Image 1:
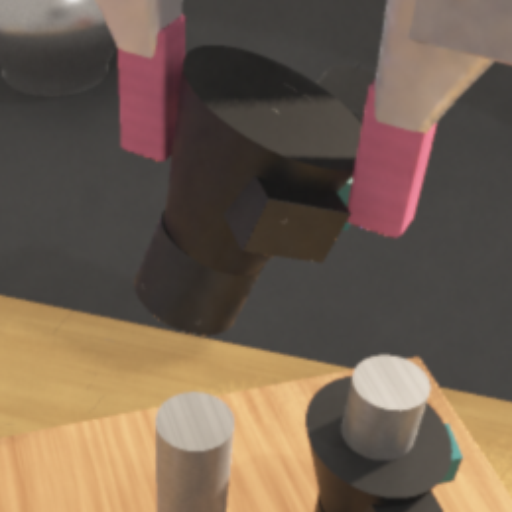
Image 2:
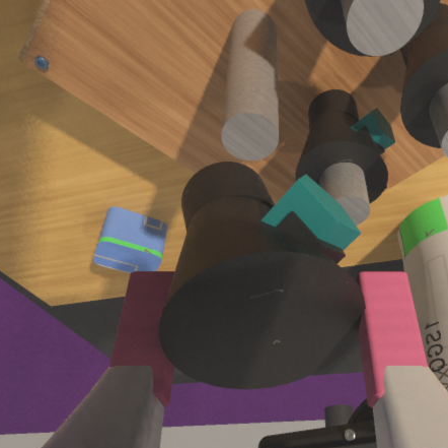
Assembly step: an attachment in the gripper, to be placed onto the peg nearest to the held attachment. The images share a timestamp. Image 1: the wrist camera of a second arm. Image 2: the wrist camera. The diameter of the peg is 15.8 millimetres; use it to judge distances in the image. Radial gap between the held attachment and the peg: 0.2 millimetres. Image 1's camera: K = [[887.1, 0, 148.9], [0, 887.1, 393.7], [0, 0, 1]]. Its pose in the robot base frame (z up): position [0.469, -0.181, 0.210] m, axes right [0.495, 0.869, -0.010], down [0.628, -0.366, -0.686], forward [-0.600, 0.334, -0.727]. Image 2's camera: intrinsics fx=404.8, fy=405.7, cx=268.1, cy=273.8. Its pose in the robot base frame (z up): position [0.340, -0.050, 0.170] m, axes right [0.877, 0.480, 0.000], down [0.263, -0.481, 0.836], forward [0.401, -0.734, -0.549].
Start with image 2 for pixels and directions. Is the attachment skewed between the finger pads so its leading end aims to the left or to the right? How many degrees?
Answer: Left, 15 degrees
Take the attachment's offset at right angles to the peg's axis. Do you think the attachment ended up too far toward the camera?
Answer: Yes
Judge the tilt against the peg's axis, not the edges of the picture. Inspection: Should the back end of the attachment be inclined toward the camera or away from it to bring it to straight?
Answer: The back end should be inclined 16° away from the camera.
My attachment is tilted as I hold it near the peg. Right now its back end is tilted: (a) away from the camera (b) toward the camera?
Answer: b
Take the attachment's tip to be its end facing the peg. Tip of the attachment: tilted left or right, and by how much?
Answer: Left by 13°
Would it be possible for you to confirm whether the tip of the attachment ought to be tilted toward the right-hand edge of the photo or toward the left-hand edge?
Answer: It ought to be tilted toward the right-hand edge.
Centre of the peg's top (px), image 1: (195, 420)
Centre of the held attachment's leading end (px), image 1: (184, 299)
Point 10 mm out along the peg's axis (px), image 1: (196, 386)
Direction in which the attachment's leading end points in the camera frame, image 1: [-0.34, 0.69, 0.64]
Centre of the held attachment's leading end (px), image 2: (224, 201)
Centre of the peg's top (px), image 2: (250, 138)
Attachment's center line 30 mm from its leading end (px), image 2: (255, 289)
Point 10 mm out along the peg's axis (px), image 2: (249, 163)
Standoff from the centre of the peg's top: 26.8 mm
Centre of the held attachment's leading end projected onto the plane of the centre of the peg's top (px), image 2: (230, 126)
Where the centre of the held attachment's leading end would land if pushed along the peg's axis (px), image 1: (182, 399)
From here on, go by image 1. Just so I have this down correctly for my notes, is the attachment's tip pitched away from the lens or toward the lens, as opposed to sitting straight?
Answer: Toward
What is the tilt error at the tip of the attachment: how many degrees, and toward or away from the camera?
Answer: 5° toward the camera
